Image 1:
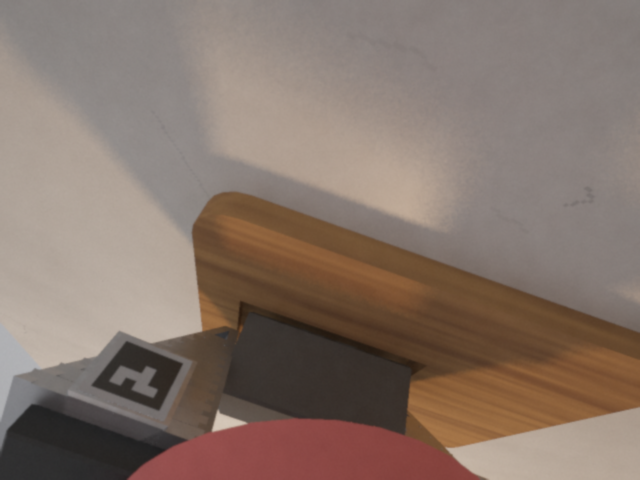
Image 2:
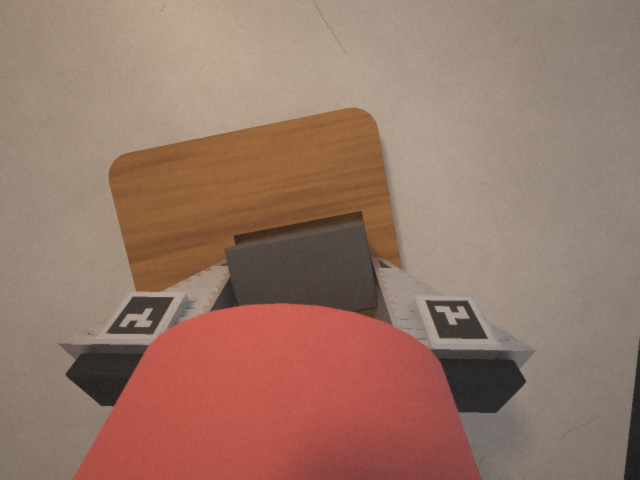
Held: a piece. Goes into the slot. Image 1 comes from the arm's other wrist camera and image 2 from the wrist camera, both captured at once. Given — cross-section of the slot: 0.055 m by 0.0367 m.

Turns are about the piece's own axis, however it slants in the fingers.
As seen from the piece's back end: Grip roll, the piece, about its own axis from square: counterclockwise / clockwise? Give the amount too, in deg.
counterclockwise, 11.4°

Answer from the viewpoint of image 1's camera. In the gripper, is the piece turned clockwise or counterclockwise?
counterclockwise

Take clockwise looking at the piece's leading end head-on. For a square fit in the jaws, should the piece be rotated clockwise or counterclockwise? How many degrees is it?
counterclockwise, 11.4°
